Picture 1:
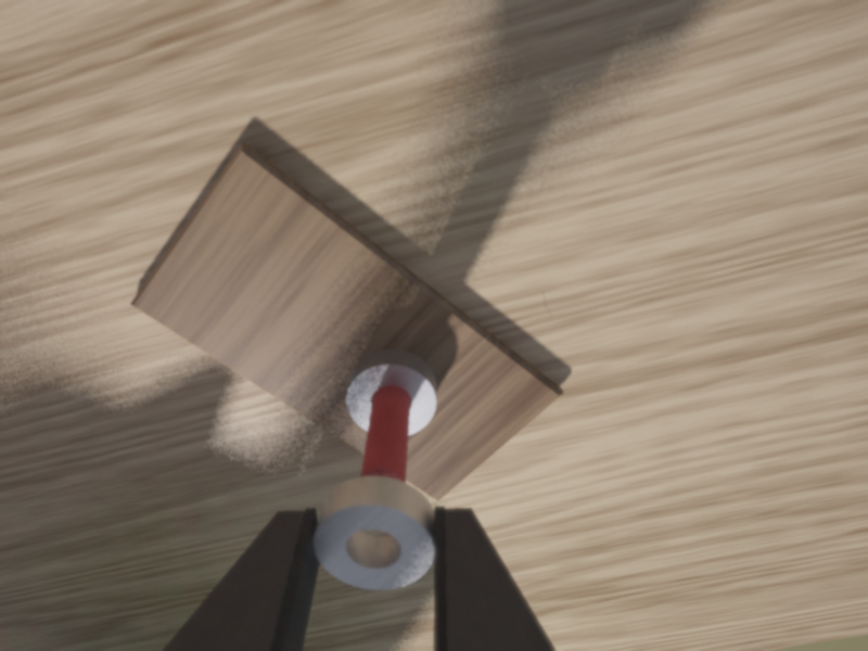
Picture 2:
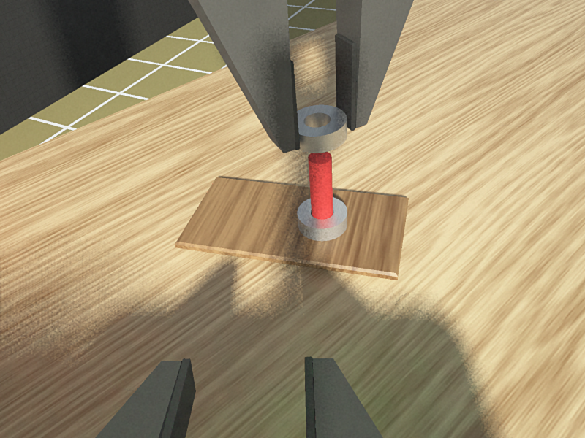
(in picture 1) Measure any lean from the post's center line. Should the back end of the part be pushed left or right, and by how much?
Right, 3°
